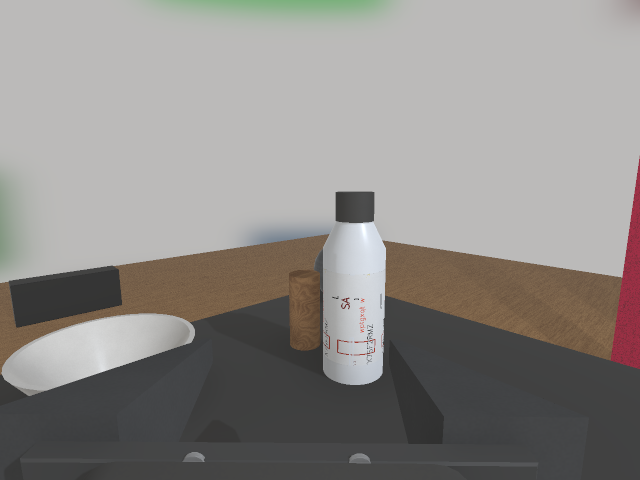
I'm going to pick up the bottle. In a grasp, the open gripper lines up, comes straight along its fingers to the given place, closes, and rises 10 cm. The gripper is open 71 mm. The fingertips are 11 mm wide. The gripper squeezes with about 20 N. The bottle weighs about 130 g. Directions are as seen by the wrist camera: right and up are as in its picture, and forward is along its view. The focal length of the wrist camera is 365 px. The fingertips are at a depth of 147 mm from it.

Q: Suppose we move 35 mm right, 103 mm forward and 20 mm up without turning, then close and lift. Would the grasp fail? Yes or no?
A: Yes

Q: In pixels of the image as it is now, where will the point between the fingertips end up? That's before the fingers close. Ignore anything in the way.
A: (359, 275)

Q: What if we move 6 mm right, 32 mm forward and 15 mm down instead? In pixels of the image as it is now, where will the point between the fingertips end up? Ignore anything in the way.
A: (315, 360)

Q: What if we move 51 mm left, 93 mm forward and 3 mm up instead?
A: (230, 303)

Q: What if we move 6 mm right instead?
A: (314, 350)

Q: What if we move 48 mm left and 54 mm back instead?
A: (100, 414)
